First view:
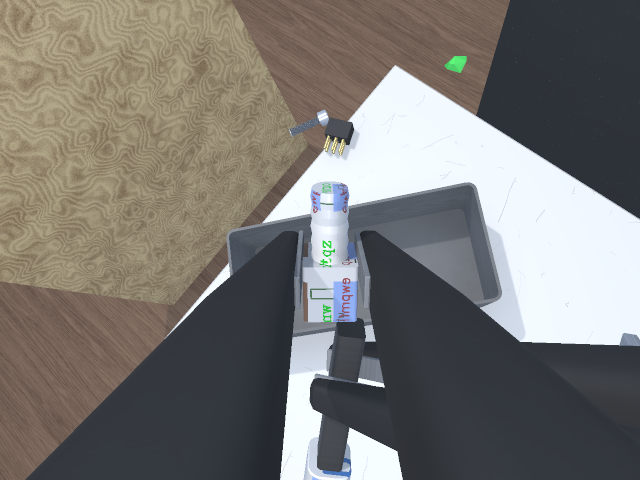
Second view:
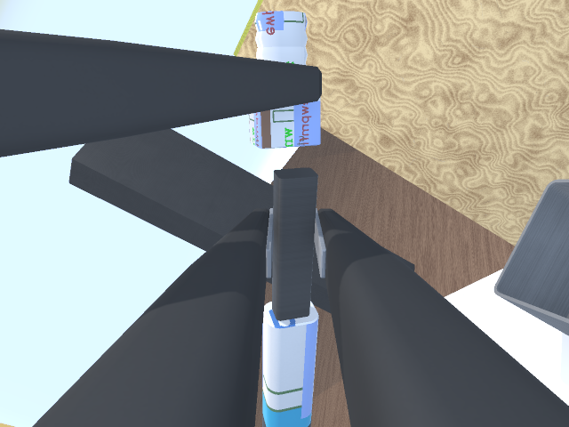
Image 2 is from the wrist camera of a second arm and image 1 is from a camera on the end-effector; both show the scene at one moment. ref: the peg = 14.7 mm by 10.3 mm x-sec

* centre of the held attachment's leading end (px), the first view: (329, 306)
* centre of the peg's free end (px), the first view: (351, 326)
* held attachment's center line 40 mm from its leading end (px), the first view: (329, 198)
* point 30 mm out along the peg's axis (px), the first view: (363, 251)
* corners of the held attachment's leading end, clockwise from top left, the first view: (305, 292), (352, 291), (357, 322), (303, 322)
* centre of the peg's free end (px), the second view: (295, 173)
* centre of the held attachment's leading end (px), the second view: (284, 143)
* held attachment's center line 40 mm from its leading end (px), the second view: (281, 25)
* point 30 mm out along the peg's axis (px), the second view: (298, 86)
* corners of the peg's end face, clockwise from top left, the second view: (272, 169), (310, 167), (319, 176), (279, 179)
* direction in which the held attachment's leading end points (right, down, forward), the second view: [0.03, 0.95, 0.31]
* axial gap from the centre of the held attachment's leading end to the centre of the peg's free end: 8.5 mm
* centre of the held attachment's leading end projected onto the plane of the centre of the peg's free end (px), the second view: (283, 165)
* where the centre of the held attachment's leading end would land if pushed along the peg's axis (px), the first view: (326, 326)

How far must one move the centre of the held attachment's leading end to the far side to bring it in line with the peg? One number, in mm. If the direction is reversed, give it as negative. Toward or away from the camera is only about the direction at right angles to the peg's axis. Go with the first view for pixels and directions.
+2.8

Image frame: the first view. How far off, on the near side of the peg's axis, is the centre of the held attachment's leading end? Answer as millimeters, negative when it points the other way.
+2.8

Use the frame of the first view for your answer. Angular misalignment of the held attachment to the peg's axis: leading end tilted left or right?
right

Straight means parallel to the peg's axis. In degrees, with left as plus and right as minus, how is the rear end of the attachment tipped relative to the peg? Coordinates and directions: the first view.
+7.1°

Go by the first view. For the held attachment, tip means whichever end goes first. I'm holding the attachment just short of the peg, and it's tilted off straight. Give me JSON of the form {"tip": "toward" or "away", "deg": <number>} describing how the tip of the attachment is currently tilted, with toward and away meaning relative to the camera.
{"tip": "away", "deg": 1.6}

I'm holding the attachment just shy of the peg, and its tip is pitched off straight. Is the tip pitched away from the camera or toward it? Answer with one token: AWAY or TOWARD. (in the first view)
AWAY

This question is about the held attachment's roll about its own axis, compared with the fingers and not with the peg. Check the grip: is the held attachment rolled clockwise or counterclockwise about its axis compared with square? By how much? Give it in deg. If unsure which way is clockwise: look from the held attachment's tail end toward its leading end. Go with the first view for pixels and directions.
0.0 deg

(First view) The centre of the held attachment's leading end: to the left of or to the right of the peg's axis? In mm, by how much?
left, 8.9 mm

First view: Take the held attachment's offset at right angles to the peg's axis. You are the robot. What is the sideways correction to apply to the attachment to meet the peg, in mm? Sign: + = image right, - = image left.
+8.9 mm

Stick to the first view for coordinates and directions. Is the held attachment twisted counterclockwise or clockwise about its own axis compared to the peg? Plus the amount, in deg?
counterclockwise, 1.5 deg
